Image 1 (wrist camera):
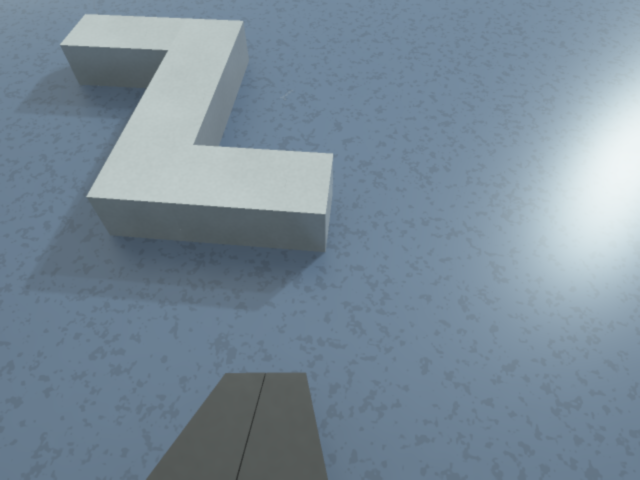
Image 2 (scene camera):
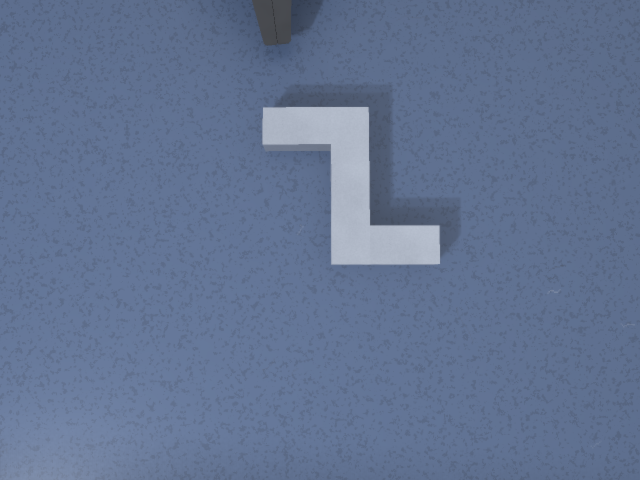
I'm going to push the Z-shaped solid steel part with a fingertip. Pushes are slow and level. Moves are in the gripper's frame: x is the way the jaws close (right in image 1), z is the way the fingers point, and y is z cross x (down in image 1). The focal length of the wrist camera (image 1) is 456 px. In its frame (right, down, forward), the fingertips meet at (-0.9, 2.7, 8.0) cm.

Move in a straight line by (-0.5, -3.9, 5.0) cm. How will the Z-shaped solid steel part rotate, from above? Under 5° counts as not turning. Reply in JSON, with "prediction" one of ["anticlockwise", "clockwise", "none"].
{"prediction": "anticlockwise"}
